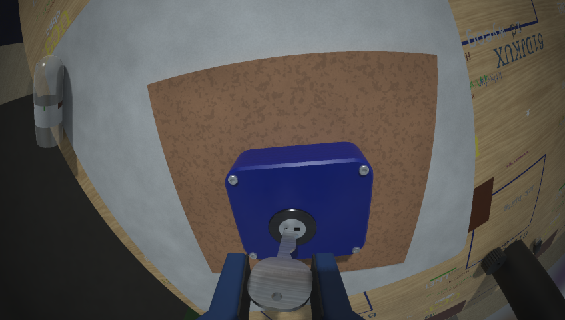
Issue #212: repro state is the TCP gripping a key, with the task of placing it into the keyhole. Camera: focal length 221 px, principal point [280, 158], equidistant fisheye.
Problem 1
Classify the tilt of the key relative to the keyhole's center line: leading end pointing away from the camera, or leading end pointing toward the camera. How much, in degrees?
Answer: toward, 1 degree

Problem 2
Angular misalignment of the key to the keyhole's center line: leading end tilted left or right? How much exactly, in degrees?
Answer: right, 6 degrees

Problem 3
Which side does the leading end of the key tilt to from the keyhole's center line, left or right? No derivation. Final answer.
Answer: right
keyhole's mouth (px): [292, 229]
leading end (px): [292, 228]
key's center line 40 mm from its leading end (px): [277, 296]
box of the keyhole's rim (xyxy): [284, 227, 300, 231]
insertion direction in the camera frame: [0.07, -0.40, 0.91]
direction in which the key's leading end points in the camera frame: [0.18, -0.41, 0.89]
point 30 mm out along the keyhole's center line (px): [289, 276]
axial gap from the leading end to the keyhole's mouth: 0.3 mm
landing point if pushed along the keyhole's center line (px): [292, 228]
